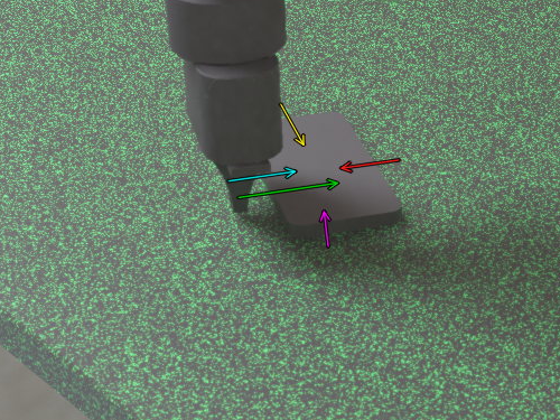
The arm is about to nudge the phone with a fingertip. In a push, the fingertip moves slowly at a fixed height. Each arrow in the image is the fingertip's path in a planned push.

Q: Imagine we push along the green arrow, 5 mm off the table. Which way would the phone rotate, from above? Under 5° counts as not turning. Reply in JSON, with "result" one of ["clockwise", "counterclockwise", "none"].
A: {"result": "counterclockwise"}
